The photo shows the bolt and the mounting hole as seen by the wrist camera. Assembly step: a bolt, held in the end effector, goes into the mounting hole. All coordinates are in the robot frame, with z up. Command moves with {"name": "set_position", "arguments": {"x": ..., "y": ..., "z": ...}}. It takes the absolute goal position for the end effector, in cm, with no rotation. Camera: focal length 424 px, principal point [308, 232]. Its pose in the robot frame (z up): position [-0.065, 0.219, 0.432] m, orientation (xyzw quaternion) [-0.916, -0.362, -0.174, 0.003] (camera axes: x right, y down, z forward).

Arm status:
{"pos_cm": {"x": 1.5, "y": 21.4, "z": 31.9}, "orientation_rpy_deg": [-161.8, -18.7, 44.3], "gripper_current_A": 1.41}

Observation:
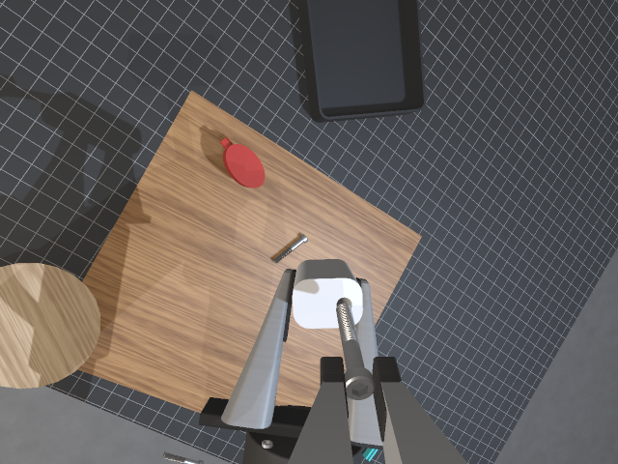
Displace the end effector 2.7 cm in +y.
{"name": "set_position", "arguments": {"x": 1.5, "y": 24.1, "z": 31.9}}
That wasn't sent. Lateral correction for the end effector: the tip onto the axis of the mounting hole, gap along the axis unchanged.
{"name": "set_position", "arguments": {"x": 1.7, "y": 21.4, "z": 31.9}}
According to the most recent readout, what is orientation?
[-161.8, -18.7, 44.3]
